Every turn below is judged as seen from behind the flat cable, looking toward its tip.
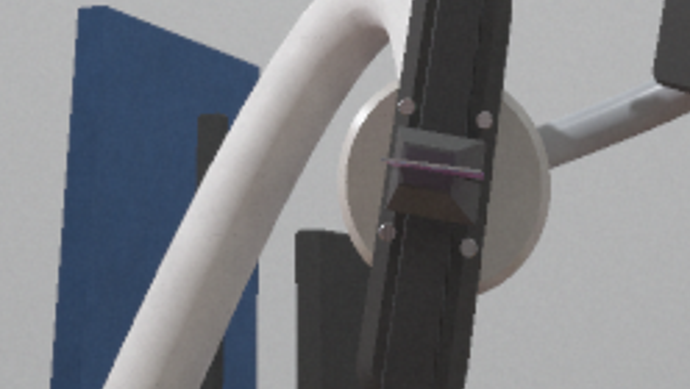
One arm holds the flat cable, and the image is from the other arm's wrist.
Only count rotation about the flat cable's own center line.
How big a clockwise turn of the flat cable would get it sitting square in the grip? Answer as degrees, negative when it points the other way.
-3
